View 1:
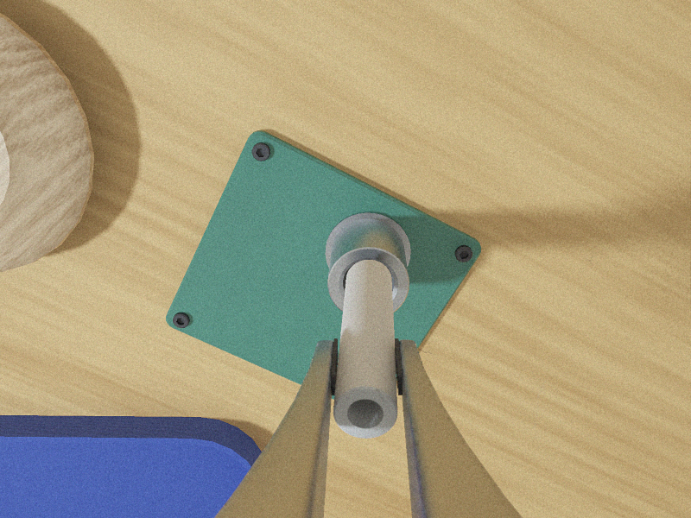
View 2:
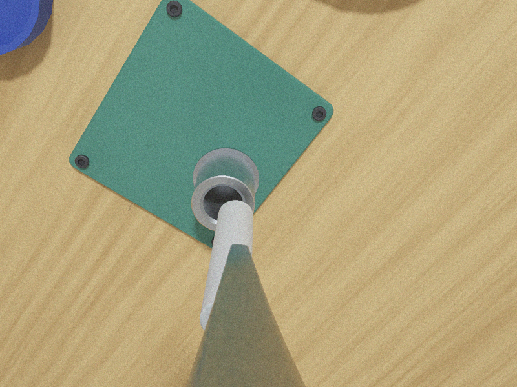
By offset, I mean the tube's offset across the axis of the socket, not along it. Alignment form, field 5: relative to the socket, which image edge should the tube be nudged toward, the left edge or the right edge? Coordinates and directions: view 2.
Left edge
